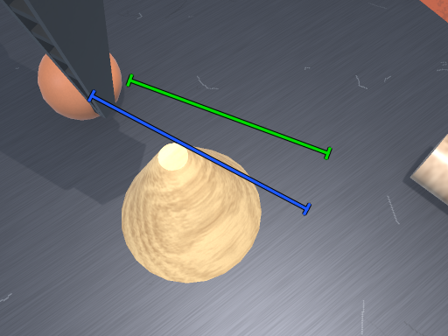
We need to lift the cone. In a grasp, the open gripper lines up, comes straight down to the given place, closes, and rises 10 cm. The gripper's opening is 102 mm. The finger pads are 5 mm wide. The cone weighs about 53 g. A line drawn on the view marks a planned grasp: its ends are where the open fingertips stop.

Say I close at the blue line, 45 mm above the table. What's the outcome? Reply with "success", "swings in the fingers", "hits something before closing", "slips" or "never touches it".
slips
